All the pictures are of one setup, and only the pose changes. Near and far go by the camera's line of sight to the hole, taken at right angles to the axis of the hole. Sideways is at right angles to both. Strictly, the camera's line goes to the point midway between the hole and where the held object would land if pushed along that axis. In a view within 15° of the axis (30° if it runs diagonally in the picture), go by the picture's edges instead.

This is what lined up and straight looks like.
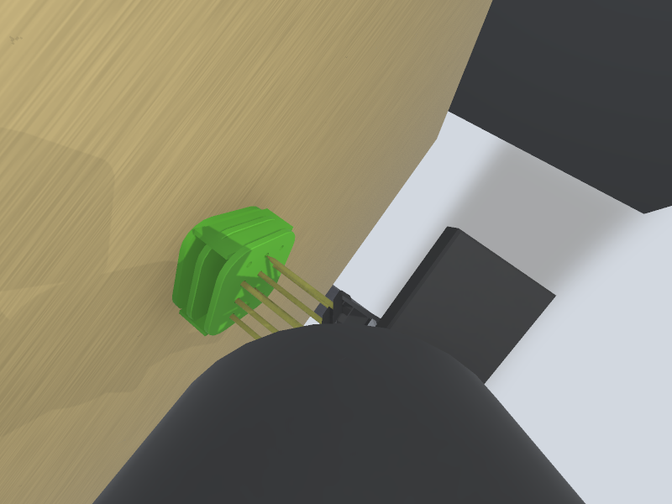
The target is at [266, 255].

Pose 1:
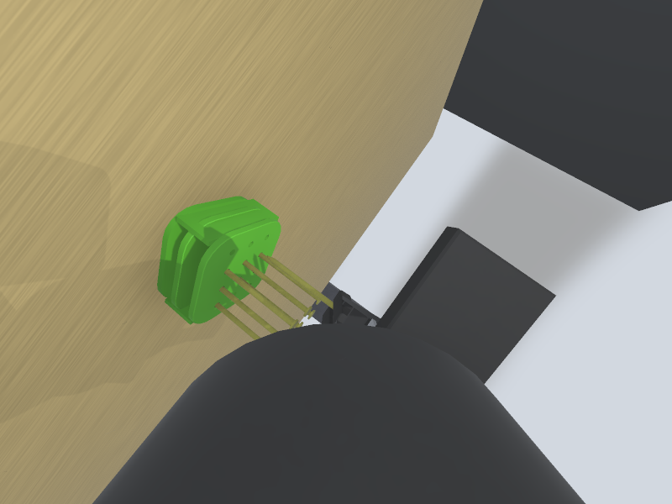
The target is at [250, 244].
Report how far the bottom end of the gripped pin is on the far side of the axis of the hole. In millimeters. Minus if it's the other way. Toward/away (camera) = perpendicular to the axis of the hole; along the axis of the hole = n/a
1

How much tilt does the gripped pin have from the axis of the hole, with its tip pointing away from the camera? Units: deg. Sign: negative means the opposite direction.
0.0
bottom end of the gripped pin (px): [266, 255]
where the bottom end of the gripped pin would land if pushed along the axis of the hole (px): [251, 244]
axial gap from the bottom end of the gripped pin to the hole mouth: 12 mm

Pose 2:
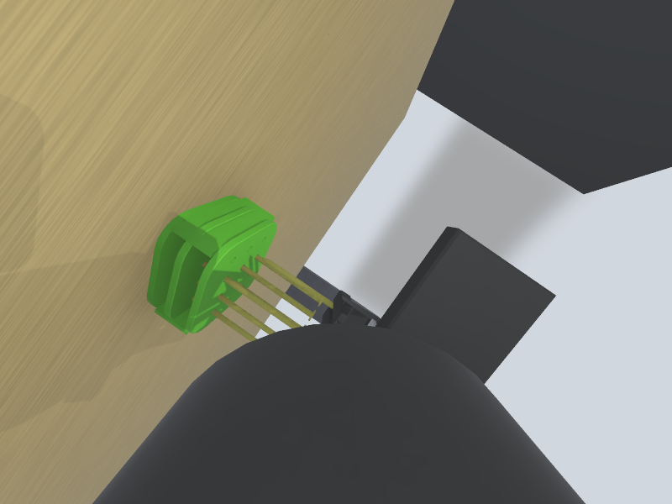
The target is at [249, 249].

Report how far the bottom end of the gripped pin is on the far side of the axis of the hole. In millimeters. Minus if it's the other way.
0

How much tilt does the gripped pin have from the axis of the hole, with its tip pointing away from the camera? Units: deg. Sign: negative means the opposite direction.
0.3
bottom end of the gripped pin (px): [261, 257]
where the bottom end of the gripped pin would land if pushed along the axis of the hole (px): [249, 249]
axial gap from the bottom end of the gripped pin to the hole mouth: 8 mm

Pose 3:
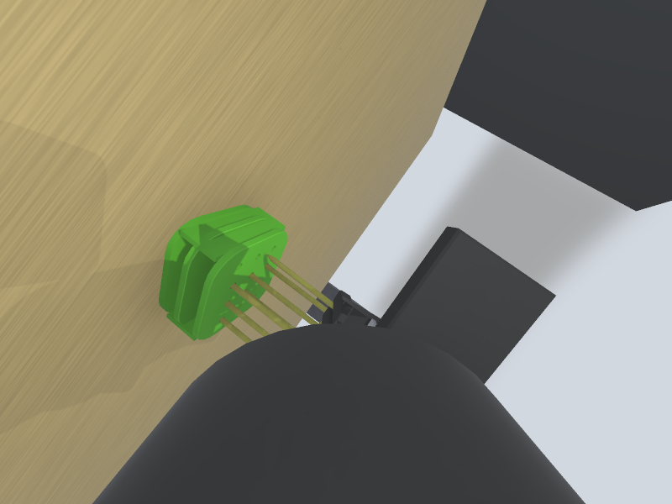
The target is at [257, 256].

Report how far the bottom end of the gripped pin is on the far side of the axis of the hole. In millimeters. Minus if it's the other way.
4

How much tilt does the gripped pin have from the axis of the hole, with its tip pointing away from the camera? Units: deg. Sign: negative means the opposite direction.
-1.6
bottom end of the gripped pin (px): [266, 254]
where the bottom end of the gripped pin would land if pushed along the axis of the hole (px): [264, 252]
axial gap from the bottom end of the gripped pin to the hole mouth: 1 mm

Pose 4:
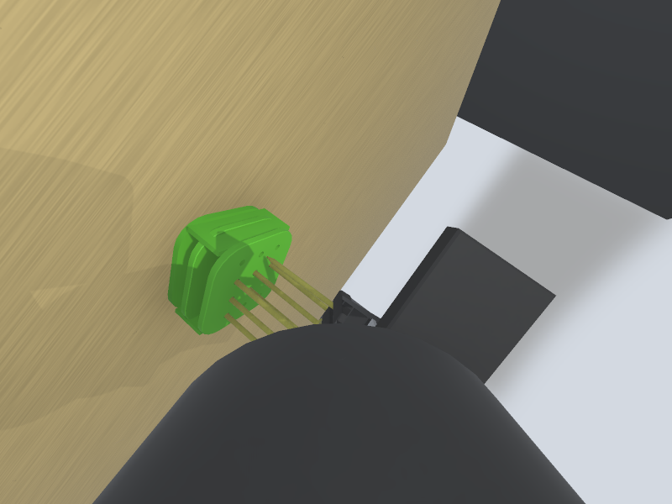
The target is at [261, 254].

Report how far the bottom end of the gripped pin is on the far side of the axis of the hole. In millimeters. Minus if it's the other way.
2

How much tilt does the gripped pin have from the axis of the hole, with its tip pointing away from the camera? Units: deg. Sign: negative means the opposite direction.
-2.3
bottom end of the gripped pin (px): [266, 256]
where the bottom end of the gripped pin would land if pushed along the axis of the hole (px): [263, 253]
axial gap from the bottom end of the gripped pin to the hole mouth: 3 mm

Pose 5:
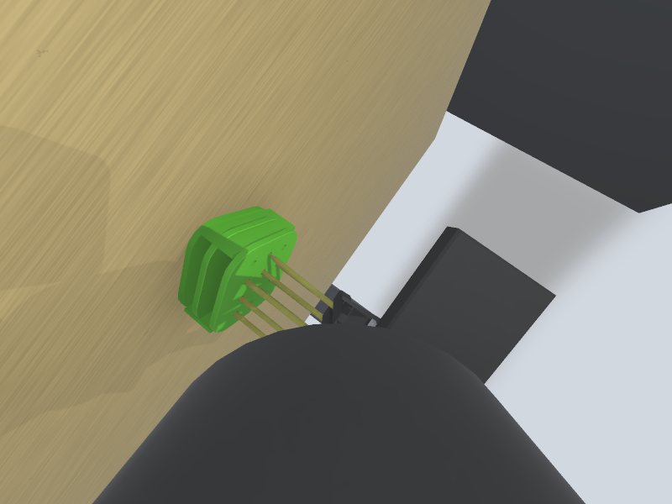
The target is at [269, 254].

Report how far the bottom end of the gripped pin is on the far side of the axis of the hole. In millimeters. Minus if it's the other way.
-2

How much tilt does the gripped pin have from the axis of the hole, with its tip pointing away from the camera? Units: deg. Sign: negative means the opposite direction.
2.5
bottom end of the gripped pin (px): [269, 254]
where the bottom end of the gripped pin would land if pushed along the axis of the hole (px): [268, 253]
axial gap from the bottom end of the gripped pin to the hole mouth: 1 mm

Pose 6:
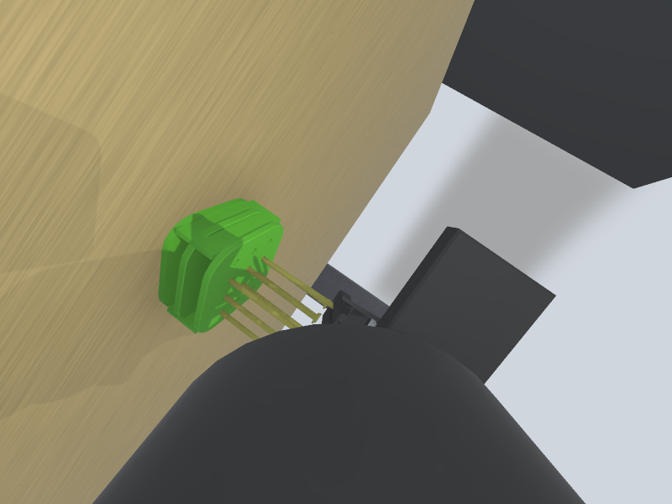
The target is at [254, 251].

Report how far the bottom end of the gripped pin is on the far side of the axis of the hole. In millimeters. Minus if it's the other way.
-2

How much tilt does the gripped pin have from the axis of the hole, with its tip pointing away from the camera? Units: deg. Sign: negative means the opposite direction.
-4.8
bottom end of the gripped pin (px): [261, 257]
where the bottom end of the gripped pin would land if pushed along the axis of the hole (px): [252, 251]
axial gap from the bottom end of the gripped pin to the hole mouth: 6 mm

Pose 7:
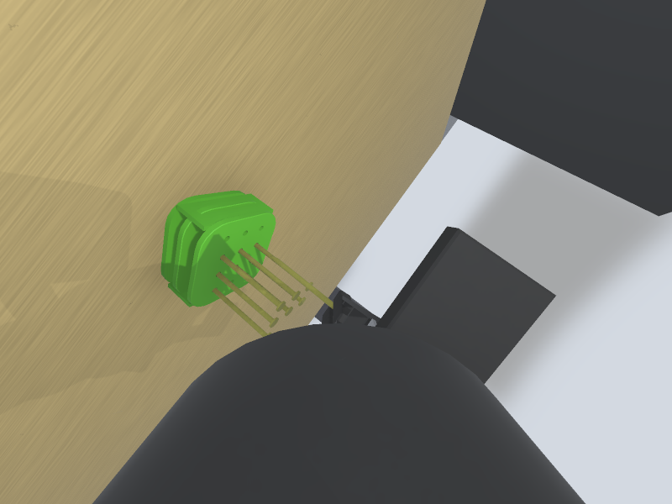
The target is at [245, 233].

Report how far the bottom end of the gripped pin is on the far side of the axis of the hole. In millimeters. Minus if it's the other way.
-3

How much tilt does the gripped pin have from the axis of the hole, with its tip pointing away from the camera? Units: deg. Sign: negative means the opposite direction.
2.2
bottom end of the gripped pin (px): [270, 255]
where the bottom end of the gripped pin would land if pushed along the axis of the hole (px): [241, 232]
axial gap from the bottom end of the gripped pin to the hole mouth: 25 mm
